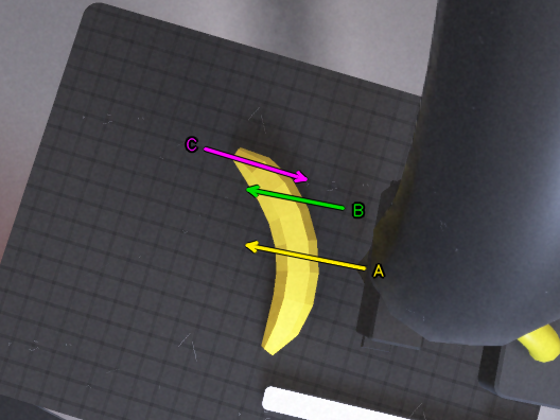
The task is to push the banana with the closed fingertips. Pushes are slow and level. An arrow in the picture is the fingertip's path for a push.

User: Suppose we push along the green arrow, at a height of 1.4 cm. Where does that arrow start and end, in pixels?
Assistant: From (342, 208) to (248, 189)

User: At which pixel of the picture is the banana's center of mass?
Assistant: (285, 245)

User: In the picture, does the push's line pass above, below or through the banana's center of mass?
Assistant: Above it

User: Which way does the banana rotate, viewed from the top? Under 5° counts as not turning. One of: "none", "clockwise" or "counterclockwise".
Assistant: counterclockwise
